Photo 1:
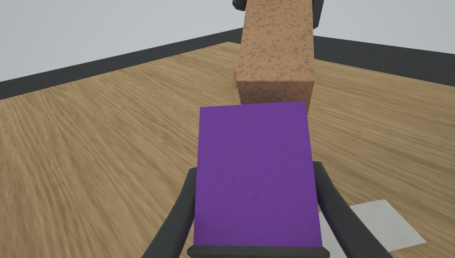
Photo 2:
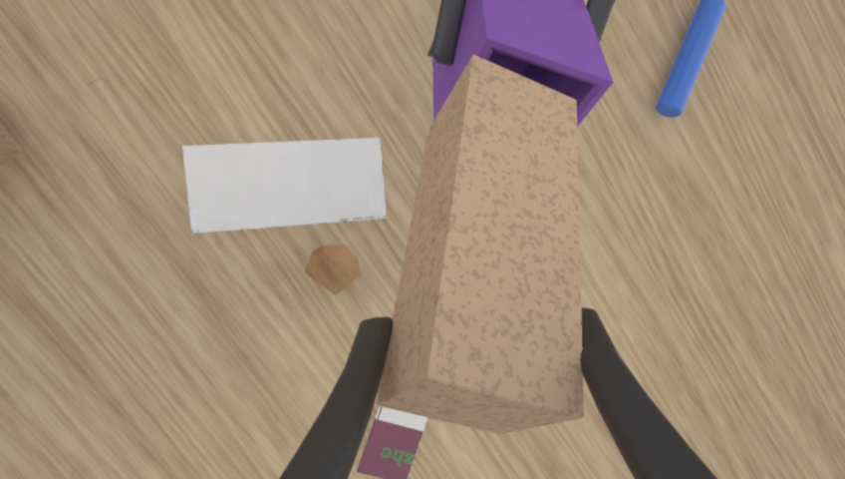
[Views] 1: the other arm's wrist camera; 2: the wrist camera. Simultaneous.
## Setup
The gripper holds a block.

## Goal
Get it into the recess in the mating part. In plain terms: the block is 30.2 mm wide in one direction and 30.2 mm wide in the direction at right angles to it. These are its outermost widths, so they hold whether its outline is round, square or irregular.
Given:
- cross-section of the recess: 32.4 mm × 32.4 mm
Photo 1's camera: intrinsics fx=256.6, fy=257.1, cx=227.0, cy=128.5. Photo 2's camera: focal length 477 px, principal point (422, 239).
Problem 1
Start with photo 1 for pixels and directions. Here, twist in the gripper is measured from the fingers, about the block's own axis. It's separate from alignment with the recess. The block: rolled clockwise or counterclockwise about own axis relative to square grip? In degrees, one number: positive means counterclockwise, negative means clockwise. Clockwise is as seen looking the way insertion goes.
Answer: -28

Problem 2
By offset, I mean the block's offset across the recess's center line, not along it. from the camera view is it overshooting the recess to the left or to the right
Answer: to the right

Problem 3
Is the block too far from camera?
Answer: No

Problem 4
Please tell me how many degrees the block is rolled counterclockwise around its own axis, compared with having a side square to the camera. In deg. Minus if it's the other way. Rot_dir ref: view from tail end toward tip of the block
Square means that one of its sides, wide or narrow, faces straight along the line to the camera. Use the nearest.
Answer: -2

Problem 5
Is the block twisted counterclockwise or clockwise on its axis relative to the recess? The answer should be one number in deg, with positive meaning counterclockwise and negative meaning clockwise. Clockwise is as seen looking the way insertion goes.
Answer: -2

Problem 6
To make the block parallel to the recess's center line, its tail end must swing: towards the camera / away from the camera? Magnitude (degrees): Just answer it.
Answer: 7° towards

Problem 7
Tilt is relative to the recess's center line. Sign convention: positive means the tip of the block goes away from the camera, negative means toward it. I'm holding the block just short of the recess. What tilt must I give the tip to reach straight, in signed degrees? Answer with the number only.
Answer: 7
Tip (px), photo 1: (274, 102)
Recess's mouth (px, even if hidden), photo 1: (253, 123)
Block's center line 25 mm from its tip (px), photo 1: (276, 59)
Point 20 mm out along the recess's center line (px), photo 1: (252, 84)
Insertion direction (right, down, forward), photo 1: [0.00, 0.93, -0.37]
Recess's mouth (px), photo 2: (517, 115)
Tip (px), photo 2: (497, 115)
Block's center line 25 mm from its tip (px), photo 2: (490, 185)
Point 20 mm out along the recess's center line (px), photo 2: (525, 163)
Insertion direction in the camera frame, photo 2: [0.00, -0.82, 0.58]
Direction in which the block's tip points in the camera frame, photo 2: [0.15, -0.85, 0.51]
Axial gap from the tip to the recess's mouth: 8.0 mm
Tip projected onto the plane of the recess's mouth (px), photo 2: (495, 97)
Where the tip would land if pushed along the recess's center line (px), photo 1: (275, 119)

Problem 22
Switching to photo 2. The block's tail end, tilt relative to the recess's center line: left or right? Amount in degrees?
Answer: 9° left

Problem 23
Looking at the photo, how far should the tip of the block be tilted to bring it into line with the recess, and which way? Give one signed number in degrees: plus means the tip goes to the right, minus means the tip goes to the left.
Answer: -9°

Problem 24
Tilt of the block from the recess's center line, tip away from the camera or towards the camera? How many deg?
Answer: 2° towards

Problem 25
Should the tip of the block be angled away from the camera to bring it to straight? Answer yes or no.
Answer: yes
